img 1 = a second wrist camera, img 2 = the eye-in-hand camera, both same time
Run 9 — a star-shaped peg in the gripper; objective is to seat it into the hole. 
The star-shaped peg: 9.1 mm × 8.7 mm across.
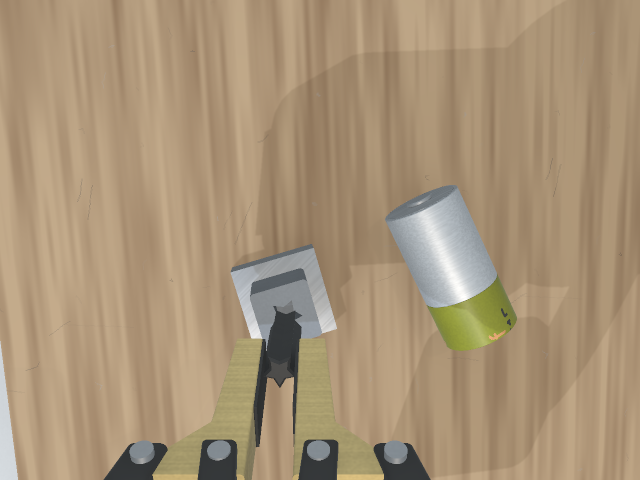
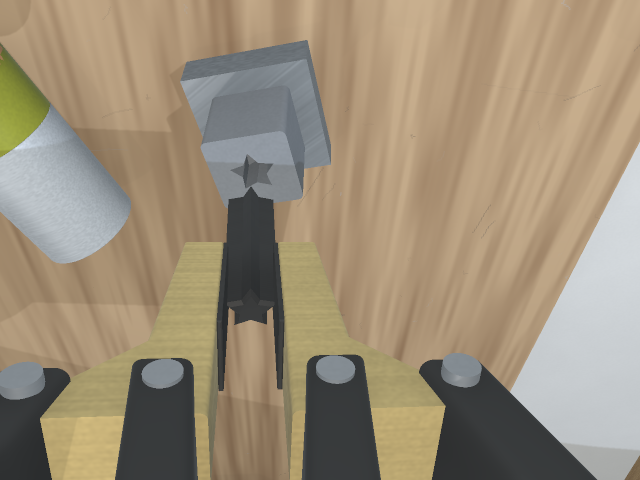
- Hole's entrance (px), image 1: (286, 315)
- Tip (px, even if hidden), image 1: (286, 321)
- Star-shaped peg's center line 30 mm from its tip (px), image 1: (279, 369)
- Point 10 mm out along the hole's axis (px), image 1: (287, 324)
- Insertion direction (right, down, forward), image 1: [-0.09, -0.15, 0.98]
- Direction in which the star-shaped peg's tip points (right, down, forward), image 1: [0.00, -0.26, 0.96]
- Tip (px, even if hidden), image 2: (251, 203)
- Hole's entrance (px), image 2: (253, 172)
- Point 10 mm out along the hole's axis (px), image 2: (249, 203)
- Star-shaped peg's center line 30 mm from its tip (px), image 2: (250, 306)
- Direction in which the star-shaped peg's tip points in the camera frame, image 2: [-0.09, -0.63, 0.77]
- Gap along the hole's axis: 9 mm
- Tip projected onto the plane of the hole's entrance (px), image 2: (254, 175)
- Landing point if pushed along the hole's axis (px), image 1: (285, 313)

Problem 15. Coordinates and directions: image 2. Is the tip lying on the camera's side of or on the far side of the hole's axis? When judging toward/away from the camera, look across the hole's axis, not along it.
Far side

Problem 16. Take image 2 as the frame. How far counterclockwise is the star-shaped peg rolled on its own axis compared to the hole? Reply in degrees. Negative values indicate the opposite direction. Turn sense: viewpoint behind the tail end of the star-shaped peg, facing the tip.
-16

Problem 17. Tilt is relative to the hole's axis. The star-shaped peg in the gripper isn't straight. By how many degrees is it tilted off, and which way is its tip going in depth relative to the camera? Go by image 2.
7°, tip away from the camera

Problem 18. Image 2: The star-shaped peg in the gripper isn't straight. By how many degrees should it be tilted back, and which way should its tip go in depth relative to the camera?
7°, tip toward the camera

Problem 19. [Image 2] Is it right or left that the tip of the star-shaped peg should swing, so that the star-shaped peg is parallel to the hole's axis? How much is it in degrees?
Right, 4°

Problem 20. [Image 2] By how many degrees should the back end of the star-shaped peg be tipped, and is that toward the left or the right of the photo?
4°, toward the left.
